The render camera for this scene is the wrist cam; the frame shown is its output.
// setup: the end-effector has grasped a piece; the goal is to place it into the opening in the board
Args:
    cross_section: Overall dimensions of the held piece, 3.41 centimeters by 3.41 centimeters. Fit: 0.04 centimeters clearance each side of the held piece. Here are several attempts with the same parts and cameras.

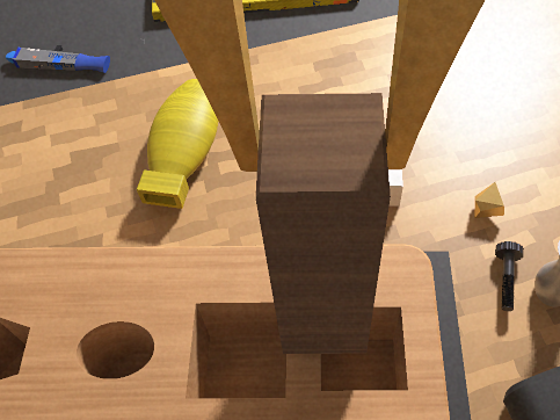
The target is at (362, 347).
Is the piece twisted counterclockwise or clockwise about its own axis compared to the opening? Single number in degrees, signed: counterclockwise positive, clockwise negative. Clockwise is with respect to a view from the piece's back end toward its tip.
0
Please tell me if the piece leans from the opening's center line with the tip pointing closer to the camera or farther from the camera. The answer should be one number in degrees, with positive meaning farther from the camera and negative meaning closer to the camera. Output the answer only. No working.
0
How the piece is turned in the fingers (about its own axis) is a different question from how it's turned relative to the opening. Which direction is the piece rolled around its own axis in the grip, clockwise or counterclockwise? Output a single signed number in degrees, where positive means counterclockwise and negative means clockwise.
0
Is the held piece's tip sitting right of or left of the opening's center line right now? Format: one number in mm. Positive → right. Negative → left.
-16.8
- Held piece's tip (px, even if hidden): (324, 314)

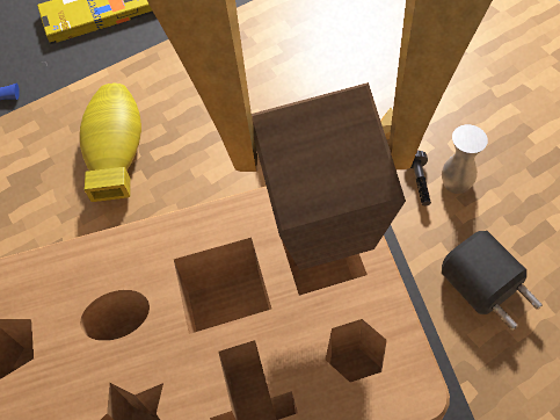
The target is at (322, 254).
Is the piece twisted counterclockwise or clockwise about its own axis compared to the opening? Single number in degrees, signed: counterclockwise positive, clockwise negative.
-2
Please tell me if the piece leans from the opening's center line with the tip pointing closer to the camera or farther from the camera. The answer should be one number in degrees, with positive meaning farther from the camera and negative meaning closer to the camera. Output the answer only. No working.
21
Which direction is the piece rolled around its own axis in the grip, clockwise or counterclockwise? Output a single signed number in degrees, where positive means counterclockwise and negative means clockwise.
15
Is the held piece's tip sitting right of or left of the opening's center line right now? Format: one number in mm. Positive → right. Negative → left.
2.2
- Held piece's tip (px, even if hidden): (326, 223)

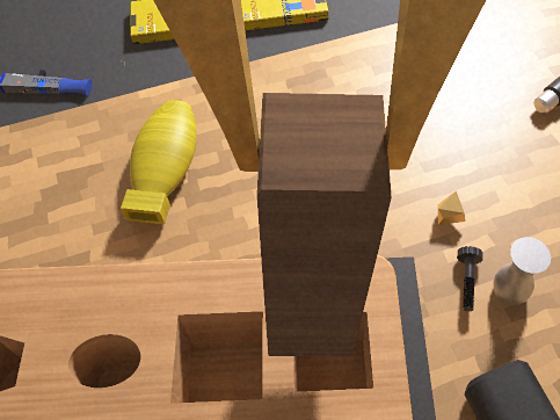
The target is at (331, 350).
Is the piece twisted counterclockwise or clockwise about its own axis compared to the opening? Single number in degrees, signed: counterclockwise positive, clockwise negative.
-2
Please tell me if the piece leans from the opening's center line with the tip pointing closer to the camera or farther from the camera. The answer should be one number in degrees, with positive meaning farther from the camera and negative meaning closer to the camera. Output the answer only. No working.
-1
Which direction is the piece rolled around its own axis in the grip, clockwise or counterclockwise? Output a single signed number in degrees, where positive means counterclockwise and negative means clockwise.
0
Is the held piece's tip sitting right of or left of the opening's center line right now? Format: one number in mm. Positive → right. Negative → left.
-9.2
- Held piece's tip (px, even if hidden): (310, 317)

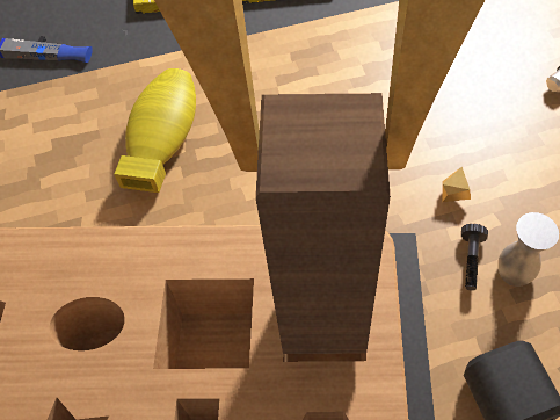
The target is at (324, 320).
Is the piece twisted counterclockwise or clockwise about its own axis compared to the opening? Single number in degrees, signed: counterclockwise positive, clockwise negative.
0
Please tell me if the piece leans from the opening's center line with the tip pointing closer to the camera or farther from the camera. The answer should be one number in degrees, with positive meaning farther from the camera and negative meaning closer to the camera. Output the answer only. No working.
0
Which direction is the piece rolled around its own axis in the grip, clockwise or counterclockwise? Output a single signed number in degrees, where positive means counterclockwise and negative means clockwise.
0
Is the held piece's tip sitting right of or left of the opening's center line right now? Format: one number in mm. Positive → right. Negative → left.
0.0
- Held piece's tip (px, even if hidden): (324, 314)

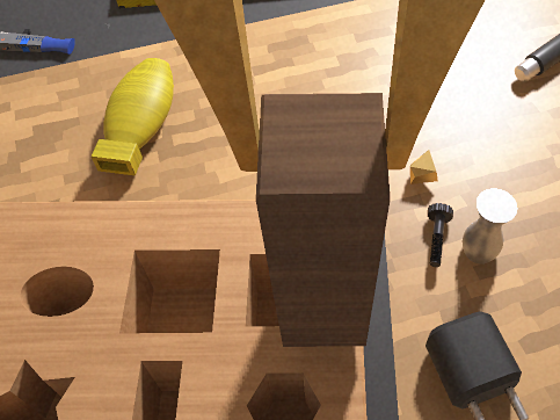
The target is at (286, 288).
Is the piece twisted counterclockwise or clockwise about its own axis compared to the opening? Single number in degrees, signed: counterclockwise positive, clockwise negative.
0
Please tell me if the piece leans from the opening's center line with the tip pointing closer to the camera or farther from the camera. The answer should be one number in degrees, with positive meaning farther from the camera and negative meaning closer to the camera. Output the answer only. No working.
3
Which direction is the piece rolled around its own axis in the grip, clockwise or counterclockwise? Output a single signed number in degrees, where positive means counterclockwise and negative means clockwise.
0
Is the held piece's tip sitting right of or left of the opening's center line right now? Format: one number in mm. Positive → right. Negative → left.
15.7
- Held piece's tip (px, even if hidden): (324, 307)

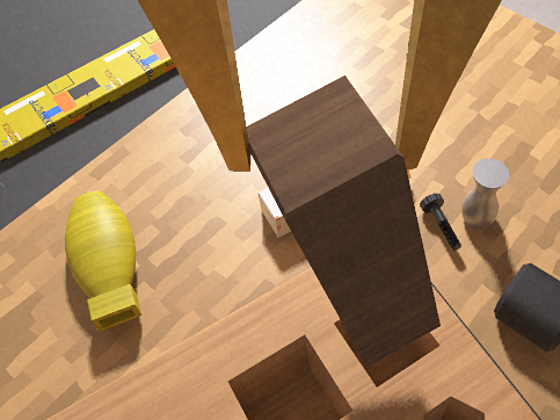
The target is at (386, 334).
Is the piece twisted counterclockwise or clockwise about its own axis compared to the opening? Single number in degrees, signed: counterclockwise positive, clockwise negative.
-7
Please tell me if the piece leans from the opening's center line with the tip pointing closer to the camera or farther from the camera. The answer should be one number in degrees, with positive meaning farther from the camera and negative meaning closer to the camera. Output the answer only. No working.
4
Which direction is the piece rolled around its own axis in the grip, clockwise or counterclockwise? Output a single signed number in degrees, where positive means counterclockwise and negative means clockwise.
25
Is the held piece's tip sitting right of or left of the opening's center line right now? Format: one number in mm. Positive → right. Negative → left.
-1.9
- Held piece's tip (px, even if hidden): (384, 312)

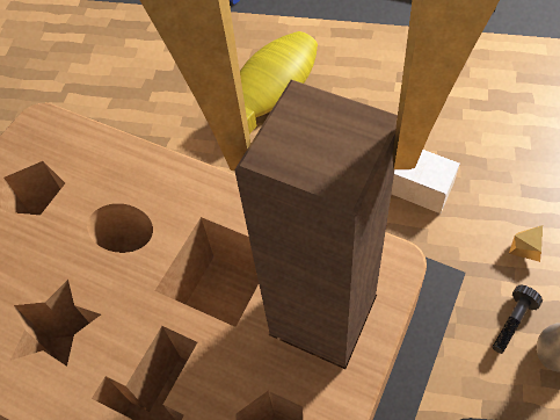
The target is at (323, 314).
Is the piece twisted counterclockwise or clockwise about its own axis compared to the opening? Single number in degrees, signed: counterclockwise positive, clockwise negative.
0
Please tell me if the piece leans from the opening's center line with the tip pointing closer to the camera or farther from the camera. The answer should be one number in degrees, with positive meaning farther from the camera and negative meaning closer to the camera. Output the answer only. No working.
0
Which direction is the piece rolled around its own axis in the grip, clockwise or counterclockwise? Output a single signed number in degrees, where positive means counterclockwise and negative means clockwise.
-25
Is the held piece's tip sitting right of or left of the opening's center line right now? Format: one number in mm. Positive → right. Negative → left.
0.0
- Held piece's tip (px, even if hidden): (323, 314)

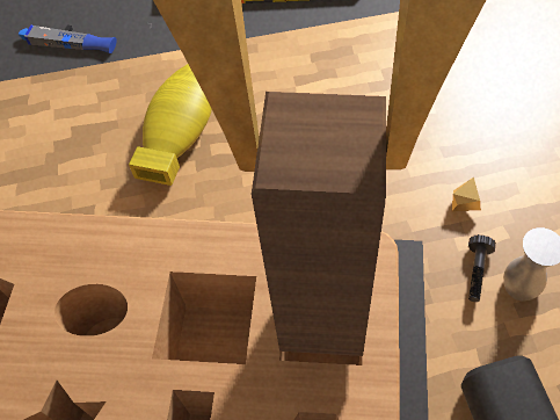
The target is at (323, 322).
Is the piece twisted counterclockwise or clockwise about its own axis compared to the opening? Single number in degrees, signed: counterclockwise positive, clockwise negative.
0
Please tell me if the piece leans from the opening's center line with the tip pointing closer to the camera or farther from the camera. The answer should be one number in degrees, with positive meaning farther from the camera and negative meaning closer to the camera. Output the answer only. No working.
0
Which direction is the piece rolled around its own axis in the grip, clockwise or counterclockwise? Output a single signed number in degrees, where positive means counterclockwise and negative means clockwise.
-4
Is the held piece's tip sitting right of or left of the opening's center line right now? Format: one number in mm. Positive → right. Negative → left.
0.3
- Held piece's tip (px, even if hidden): (323, 314)
